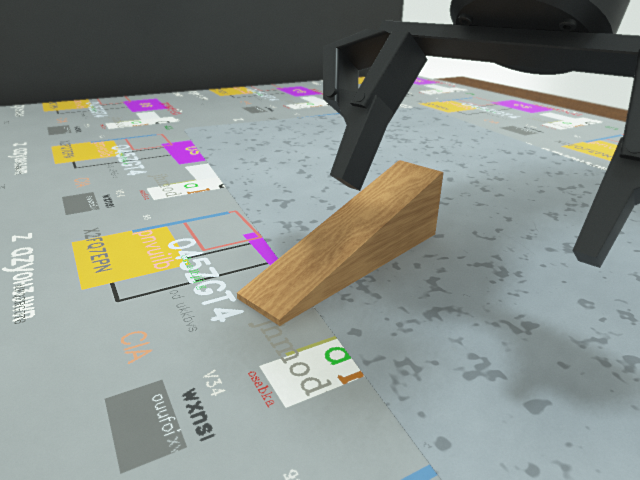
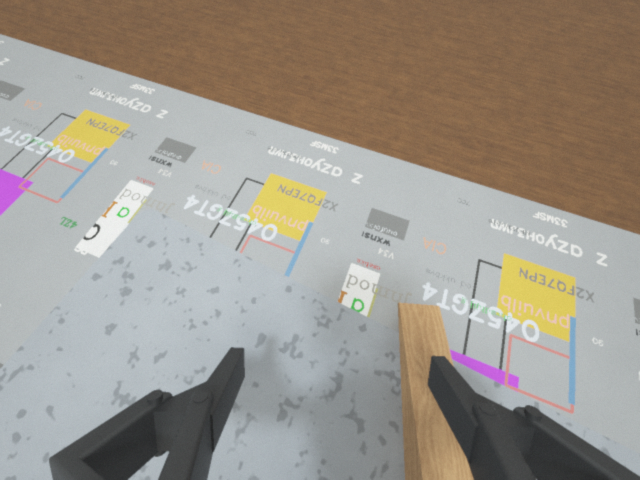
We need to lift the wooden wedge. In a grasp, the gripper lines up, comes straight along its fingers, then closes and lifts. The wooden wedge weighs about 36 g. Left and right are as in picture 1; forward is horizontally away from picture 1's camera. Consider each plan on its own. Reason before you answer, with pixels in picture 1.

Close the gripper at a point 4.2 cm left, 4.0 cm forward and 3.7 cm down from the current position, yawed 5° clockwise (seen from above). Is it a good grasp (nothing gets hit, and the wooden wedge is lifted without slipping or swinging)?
Open fingertips: [265, 222] and [396, 289]
Their height above the table: 1.2 cm
Way in: clear.
The fingers overlap it by 1.4 cm from their tips.
Width at the pads: 2.7 cm
Once gripped, the pads press on it head-on.
Weight: about 36 g
Center of mass: [370, 229]
The pads can hold that.
Answer: Yes.

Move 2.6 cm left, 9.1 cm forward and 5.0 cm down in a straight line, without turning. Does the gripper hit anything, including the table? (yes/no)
Path of the gripper's tip: [446, 215] to [350, 227]
Height above the table: 4.9 cm to -0.1 cm
After 9.7 cm, a finger hits the table at [306, 209].
Answer: yes

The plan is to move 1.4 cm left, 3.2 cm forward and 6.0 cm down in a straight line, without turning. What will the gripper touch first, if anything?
Path of the gripper's tip: [446, 215] to [382, 305]
Height above the table: 4.9 cm to -1.1 cm
After 3.1 cm, a finger hits the wooden wedge at [340, 233].
Answer: The wooden wedge

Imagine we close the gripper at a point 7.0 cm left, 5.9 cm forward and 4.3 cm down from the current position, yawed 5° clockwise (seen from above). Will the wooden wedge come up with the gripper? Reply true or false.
Open fingertips: [217, 217] and [324, 276]
Their height above the table: 0.6 cm
Way in: a finger hits the wooden wedge at [352, 241].
Answer: false

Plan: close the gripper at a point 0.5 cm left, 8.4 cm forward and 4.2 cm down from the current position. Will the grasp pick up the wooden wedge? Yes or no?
Open fingertips: [332, 200] and [463, 246]
Their height above the table: 0.7 cm
Way in: clear.
The fingers overlap it by 3.2 cm from their tips.
Width at the pads: 2.6 cm
Once gripped, the pads press on it head-on.
Weight: about 36 g
Center of mass: [370, 229]
The pads can hold that.
Answer: Yes

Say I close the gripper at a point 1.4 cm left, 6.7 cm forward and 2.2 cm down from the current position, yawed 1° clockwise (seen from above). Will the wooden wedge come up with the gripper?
Open fingertips: [317, 178] and [458, 225]
Their height above the table: 2.7 cm
Way in: clear.
The fingers overlap it by 0.8 cm from their tips.
Width at the pads: 2.6 cm
Once gripped, the pads press on it head-on.
Weight: about 36 g
Center of mass: [370, 229]
The pads can hold that.
Answer: Yes

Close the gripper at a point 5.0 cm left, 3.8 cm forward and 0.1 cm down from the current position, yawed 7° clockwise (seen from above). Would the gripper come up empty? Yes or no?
Open fingertips: [248, 154] and [380, 210]
Their height above the table: 4.8 cm
Way in: clear.
Between the pads: nothing. They close 3.6 cm to the side of it.
Answer: Yes

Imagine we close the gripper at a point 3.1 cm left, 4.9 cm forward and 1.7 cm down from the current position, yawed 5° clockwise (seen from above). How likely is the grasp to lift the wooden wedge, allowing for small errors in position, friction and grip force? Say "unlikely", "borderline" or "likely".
Open fingertips: [287, 179] and [424, 234]
Their height above the table: 3.2 cm
Way in: clear.
Between the pads: nothing. They close 0.8 cm to the side of it.
Answer: unlikely
